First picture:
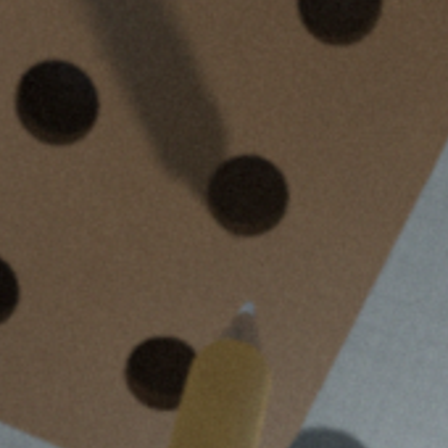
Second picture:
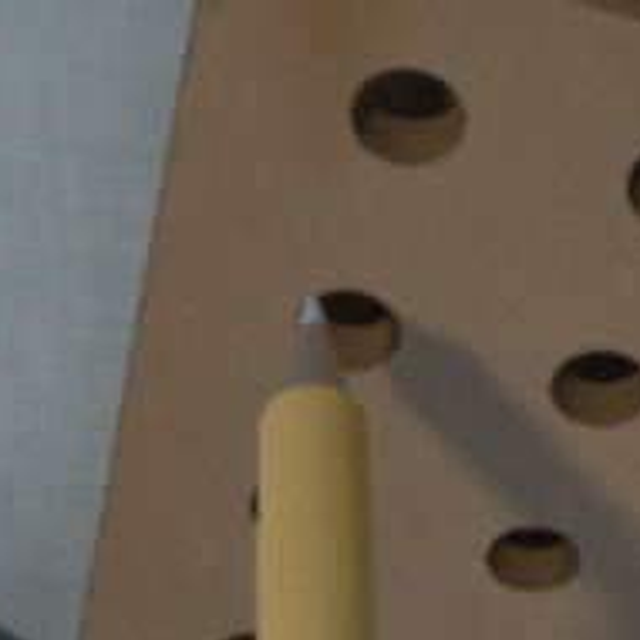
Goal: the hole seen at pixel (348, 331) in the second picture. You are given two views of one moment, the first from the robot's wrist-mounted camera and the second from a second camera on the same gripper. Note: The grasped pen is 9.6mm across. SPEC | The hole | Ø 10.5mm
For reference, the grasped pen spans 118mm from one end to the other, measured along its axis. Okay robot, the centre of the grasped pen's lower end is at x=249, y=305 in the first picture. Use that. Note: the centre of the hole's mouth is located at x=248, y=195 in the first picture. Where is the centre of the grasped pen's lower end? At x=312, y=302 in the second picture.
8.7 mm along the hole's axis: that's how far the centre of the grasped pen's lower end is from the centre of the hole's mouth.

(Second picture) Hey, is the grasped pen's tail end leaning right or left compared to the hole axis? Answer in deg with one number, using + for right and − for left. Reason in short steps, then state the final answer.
Leading end at x=312, y=302
30 mm back along its center line: x=315, y=501
If it were straight, that would be at x=289, y=540
The difference has a component of 23.1 px right
At about 11.8 px/mm, that's 23.1 / 11.8 = 2.0 mm
Its tail end leans asin(2.0 / 30) = 4° that way, so its leading end points left
=> 4

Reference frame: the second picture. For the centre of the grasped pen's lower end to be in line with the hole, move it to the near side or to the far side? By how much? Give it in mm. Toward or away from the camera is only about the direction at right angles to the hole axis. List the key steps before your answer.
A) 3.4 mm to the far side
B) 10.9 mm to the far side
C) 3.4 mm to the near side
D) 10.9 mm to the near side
The second picture: leading end at x=312, y=302, hole at x=348, y=331
The first picture: leading end at x=249, y=305, hole at x=248, y=195
Let g be the gap along the axis, d the offset away from the second picture's camera, and s the offset to the right in the second picture
s ≈ -3.7 mm
In the second picture it looks -2.2 mm out along the axis: 0.67 g + 0.74 d + 0.01 s = -2.2
In the first picture it looks 13.3 mm out along the axis: 0.24 g - 0.92 d - 0.31 s = 13.3
Solving: g = 8.8 mm, d = -10.9 mm
=> B

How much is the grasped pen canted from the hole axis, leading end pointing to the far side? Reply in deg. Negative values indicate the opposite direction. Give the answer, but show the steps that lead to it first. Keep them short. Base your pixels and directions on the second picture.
Leading end at x=312, y=302
30 mm back along its center line: x=315, y=501
If it were straight, that would be at x=289, y=540
The difference has a component of 38.5 px to the near side
At about 8.17 px/mm, that's 38.5 / 8.17 = 4.7 mm
Its tail end leans asin(4.7 / 30) = 9° that way, so its leading end points to the far side
=> 9

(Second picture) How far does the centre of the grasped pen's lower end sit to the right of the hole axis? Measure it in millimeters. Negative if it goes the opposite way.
-3.7
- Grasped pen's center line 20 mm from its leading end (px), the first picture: x=231, y=376
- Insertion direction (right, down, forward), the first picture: [-0.05, -0.48, 0.87]
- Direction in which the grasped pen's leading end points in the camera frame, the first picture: [0.07, -0.59, 0.81]
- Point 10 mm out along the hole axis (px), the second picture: x=342, y=403
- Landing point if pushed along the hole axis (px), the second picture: x=318, y=238
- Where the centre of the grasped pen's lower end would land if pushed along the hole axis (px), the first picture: x=249, y=285
